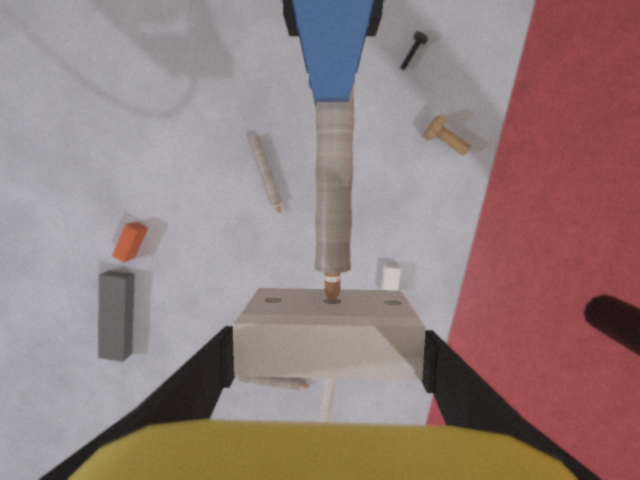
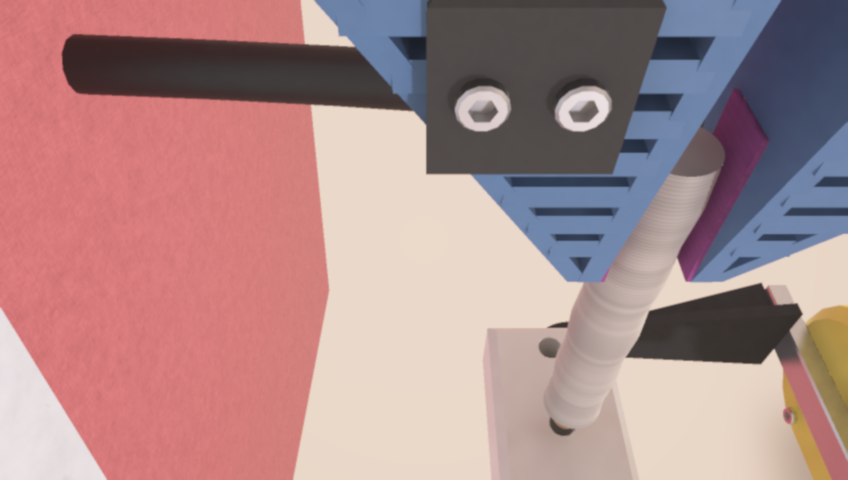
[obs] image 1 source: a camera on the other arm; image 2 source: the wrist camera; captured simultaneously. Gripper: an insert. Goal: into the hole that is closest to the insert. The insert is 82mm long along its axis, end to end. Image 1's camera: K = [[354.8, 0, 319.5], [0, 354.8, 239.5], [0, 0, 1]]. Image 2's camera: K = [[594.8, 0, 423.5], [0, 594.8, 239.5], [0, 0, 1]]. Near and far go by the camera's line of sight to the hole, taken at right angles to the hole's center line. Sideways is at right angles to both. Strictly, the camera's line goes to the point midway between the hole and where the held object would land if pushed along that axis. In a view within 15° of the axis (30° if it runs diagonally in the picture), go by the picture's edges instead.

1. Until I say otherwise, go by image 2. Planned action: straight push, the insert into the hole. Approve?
Yes. It's lined up and straight, so slide it straight in.
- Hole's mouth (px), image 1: (332, 301)
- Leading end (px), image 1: (332, 300)
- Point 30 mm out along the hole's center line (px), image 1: (334, 211)
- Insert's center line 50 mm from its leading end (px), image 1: (334, 147)
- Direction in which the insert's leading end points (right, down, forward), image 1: [-0.01, 0.99, 0.16]
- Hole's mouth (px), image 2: (562, 423)
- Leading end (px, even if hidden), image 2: (562, 423)
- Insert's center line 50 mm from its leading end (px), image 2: (615, 297)
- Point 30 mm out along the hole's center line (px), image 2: (589, 357)
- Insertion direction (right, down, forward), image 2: [0.00, 0.65, 0.76]
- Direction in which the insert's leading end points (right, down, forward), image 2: [0.00, 0.65, 0.76]
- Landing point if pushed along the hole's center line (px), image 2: (562, 423)
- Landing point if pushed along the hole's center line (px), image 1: (332, 300)
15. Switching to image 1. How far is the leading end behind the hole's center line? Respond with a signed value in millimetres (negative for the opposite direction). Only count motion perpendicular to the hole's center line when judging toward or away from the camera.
0
